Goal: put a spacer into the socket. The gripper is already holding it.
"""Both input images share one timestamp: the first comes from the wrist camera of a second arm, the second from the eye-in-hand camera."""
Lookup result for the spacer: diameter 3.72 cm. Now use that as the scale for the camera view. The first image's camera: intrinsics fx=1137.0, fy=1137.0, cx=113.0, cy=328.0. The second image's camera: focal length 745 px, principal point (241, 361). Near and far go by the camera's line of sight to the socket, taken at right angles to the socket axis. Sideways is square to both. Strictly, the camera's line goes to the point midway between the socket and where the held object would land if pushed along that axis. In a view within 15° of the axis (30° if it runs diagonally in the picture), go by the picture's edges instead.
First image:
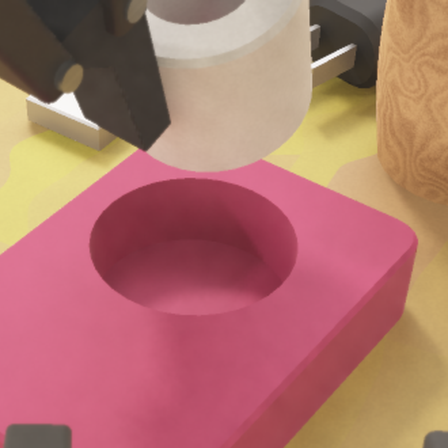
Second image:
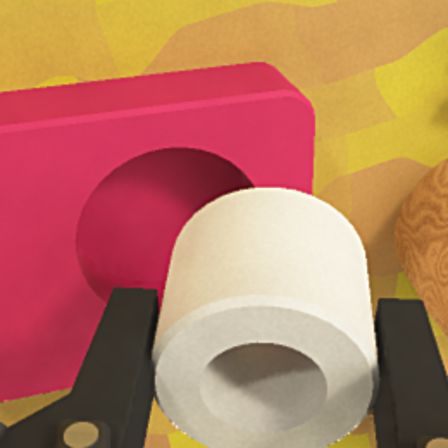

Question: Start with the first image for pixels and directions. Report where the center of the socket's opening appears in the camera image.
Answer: (193, 242)

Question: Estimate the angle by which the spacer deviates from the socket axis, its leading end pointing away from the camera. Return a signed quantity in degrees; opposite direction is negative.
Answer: 19

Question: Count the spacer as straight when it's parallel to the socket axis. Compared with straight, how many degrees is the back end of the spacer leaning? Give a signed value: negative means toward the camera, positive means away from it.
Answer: -19°

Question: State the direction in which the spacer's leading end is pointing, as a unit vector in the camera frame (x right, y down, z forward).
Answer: [0.18, 0.44, 0.88]

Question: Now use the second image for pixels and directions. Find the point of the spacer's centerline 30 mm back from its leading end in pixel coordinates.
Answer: (263, 384)

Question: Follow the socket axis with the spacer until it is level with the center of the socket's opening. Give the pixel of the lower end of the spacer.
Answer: (230, 210)

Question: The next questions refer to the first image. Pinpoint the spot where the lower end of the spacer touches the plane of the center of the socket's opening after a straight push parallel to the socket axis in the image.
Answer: (210, 200)

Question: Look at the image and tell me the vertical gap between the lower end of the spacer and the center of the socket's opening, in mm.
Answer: 26.9 mm

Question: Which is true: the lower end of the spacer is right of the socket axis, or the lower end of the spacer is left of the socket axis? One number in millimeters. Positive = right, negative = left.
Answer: 3.3

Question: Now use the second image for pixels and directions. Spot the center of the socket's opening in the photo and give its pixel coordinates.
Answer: (173, 240)

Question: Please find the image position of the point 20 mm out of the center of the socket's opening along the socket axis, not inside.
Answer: (195, 288)

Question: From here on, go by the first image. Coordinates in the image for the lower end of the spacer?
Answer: (215, 91)

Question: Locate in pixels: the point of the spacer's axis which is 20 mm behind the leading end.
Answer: (203, 22)

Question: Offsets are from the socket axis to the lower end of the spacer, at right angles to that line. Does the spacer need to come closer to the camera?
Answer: Yes.

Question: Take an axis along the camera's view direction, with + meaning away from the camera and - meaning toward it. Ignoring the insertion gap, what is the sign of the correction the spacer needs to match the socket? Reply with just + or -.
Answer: -

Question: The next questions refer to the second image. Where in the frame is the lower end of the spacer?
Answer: (268, 273)

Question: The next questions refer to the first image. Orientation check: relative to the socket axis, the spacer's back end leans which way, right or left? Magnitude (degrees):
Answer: Left, 8°
